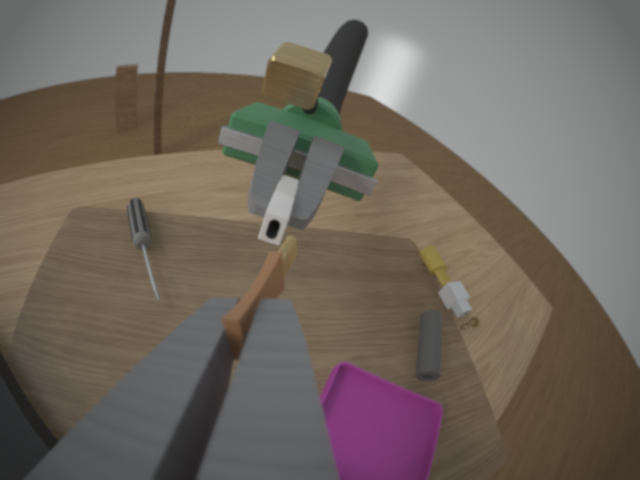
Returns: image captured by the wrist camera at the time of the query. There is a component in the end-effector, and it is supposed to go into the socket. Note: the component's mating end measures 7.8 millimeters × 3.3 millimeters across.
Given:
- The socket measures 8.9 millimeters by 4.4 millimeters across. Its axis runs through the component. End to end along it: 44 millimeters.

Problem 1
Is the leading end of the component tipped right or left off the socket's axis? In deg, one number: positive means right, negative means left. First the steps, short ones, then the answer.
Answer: Leading end at [292, 246]
30 mm back along its center line: [259, 300]
If it were straight, that would be at [278, 317]
The difference has a component of 22.1 px left
At about 4.14 px/mm, that's 22.1 / 4.14 = 5.3 mm
Its rear end leans asin(5.3 / 30) = 10° that way, so its leading end points right
Answer: 10
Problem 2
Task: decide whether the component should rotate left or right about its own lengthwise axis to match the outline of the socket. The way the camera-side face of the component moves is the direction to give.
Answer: right
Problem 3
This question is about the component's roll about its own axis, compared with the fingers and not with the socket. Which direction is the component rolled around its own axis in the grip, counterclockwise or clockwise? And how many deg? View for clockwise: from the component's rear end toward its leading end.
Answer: 0°
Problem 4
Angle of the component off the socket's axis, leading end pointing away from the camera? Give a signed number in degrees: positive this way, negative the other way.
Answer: 7
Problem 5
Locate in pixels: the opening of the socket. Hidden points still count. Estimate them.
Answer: [273, 229]
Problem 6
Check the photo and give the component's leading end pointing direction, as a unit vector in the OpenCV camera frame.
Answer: [0.17, -0.41, 0.89]
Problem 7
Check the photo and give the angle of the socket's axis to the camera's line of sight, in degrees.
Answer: 34
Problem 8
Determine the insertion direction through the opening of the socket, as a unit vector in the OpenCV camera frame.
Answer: [0.04, -0.57, 0.82]
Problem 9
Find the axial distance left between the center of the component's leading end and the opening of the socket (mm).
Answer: 9.5
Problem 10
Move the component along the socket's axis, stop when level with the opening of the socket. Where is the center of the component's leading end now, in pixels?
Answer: [295, 230]
